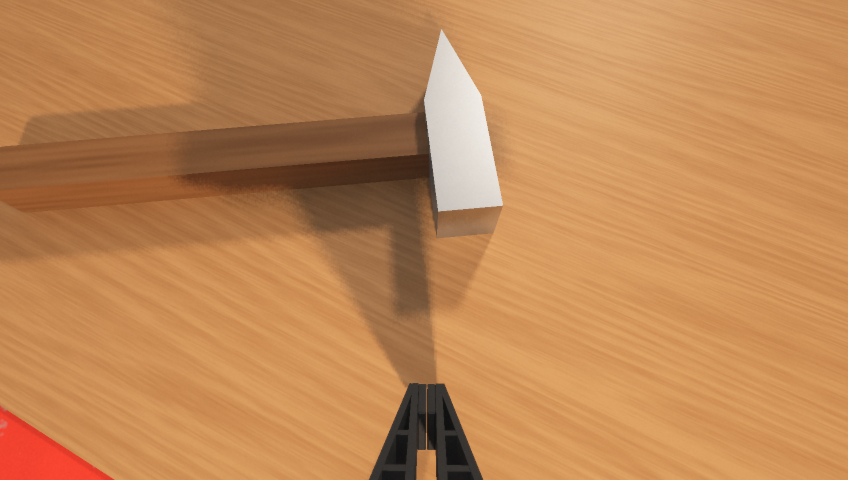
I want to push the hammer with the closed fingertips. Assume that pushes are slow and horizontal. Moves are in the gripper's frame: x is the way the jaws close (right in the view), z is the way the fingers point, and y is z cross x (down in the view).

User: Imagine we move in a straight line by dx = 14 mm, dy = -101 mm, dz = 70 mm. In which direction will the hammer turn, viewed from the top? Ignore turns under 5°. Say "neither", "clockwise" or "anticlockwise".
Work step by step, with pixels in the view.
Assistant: The push goes from (426, 400) to (461, 87).
In the view, it goes mostly up.
The center of mass is at (428, 147).
The push's line passes right of the center of mass.
Pushing up, right of the center of mass, turns it counterclockwise.
Answer: anticlockwise
